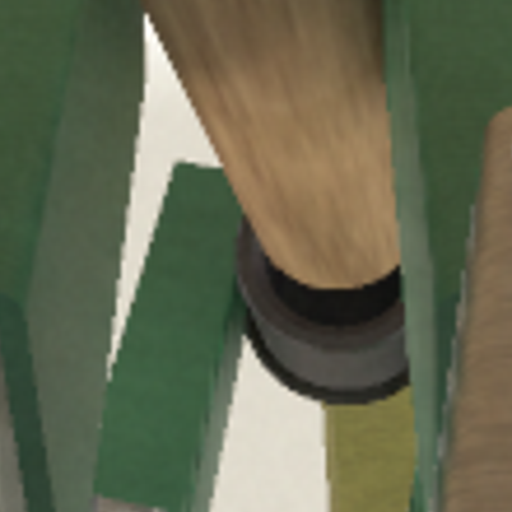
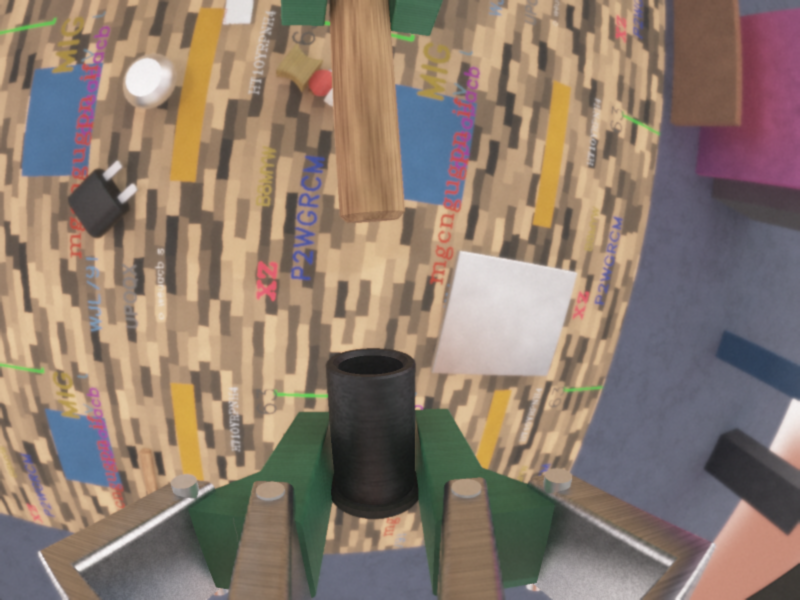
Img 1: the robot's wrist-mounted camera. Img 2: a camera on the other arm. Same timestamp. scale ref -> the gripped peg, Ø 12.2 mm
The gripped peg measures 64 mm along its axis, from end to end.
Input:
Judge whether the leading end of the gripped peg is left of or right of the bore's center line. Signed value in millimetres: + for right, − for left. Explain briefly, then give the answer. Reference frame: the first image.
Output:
Tip at (338, 215), bore at (338, 254)
Gap along the axis ≈ 27.9 mm
Pushed straight in, it lands at (346, 276)
Its miss has a component of 8.1 px right
Scale that way ≈ 11.47 px/mm
Offset = 8.1 / 11.47 = 0.7 mm
=> 0.7
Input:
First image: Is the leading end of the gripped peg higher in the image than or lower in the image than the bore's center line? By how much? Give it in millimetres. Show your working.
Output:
Tip at (338, 215), bore at (338, 254)
Gap along the axis ≈ 27.9 mm
Pushed straight in, it lands at (346, 276)
Its miss has a component of 22.2 px down in the image
Scale that way ≈ 10.75 px/mm
Offset = 22.2 / 10.75 = 2.1 mm
=> Lower, 2.1 mm
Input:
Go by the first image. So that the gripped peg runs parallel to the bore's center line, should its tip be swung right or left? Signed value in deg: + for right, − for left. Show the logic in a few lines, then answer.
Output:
Tip at (338, 215)
30 mm back along its center line: (297, 93)
If it were straight, that would be at (326, 116)
The difference has a component of 29.5 px left
At about 16.88 px/mm, that's 29.5 / 16.88 = 1.7 mm
Its rear end leans asin(1.7 / 30) = 3° that way, so its tip points right
=> -3
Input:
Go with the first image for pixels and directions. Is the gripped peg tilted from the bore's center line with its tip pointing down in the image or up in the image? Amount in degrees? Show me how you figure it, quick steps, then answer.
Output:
Tip at (338, 215)
30 mm back along its center line: (297, 93)
If it were straight, that would be at (326, 116)
The difference has a component of 23.2 px up in the image
At about 15.76 px/mm, that's 23.2 / 15.76 = 1.5 mm
Its rear end leans asin(1.5 / 30) = 3° that way, so its tip points down in the image
=> Down, 3°
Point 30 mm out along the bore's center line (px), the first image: (328, 183)
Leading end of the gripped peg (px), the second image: (372, 220)
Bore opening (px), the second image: (370, 361)
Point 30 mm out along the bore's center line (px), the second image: (367, 209)
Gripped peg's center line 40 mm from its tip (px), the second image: (360, 29)
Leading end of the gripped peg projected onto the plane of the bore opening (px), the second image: (375, 364)
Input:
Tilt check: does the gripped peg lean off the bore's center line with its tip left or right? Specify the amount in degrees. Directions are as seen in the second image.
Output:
Right, 4°
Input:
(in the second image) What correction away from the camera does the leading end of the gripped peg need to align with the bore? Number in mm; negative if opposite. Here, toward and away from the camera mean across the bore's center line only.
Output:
2.0
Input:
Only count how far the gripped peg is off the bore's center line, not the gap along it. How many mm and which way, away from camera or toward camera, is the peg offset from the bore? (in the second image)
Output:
2.0 mm toward the camera.
